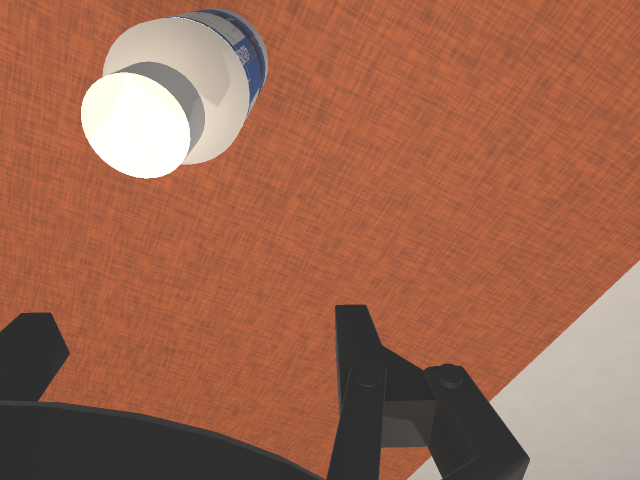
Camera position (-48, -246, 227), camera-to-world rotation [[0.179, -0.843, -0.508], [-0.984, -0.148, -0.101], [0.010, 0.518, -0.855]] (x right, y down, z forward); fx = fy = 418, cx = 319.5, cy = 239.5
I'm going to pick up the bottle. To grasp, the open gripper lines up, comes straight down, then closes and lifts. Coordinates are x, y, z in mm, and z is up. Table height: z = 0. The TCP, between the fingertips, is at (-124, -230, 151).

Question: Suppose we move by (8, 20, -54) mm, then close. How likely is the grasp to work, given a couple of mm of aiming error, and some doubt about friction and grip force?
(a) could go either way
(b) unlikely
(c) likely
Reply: b

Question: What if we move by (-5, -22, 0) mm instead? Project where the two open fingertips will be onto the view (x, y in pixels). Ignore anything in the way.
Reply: (153, 360) and (414, 353)

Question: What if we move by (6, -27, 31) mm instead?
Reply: (122, 449) and (495, 440)
